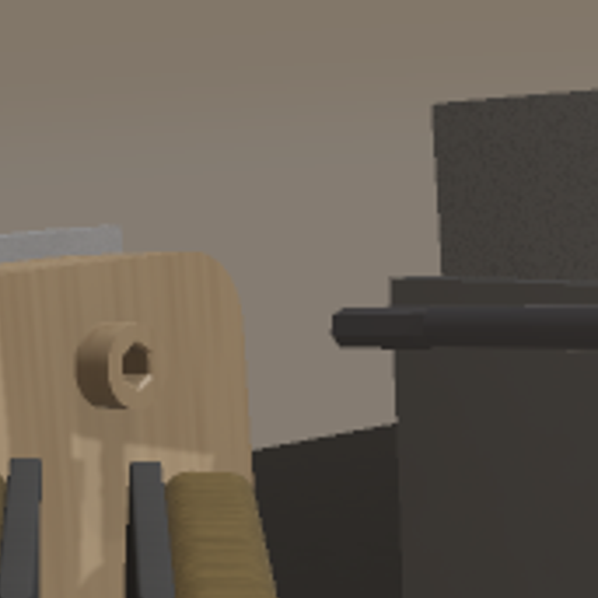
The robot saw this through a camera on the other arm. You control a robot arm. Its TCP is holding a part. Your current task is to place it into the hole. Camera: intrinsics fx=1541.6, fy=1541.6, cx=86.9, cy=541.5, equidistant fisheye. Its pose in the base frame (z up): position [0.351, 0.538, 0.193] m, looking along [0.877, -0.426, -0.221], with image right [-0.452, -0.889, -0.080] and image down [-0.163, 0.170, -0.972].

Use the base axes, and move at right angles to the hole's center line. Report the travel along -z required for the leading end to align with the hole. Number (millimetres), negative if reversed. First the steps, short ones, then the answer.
Move down in the image ≈ 4.1 mm, along [-0.04, 0.13, -0.99]
Move farther from the camera ≈ -1.7 mm, along [0.32, -0.94, -0.13]
z: 4.1 × -0.99 + -1.7 × -0.13 = -3.8 mm
=> 3.8

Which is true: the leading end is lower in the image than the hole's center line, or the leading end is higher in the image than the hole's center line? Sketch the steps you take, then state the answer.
Leading end at (339, 328), hole at (137, 366)
Gap along the axis ≈ 23.8 mm
Pushed straight in, it lands at (149, 325)
Its miss has a component of 40.4 px up in the image
Scale that way ≈ 9.74 px/mm
Offset = 40.4 / 9.74 = 4.1 mm
=> higher

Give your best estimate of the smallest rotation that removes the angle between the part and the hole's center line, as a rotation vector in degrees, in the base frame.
[0, -1, -3]

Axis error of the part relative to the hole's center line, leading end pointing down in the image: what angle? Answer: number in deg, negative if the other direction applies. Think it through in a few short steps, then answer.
Leading end at (339, 328)
20 mm back along its center line: (534, 327)
If it were straight, that would be at (530, 332)
The difference has a component of 5.2 px up in the image
At about 11.66 px/mm, that's 5.2 / 11.66 = 0.4 mm
Its rear end leans asin(0.4 / 20) = 1° that way, so its leading end points down in the image
=> 1

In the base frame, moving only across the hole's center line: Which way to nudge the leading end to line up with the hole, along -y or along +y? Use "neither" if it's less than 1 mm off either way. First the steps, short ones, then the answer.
Move down in the image ≈ 4.1 mm, along [-0.04, 0.13, -0.99]
Move farther from the camera ≈ -1.7 mm, along [0.32, -0.94, -0.13]
y: 4.1 × 0.13 + -1.7 × -0.94 = 2.1 mm
=> +y

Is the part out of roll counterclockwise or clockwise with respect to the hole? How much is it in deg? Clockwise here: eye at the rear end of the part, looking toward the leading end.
Can't tell exactly from this view: probably between 44° clockwise and 12° clockwise. A closer look or another angle would help.

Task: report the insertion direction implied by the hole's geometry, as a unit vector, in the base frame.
[0.95, 0.32, 0.00]

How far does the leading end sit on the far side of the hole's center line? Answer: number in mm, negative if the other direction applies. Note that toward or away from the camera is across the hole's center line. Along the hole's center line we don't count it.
1.7

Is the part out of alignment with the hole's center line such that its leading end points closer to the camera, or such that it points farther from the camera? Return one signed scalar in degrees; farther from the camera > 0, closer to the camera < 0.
-2

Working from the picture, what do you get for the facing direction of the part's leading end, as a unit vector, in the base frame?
[0.93, 0.37, -0.02]
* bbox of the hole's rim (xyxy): [124, 345, 151, 386]
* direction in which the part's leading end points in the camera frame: [-0.74, -0.07, 0.66]
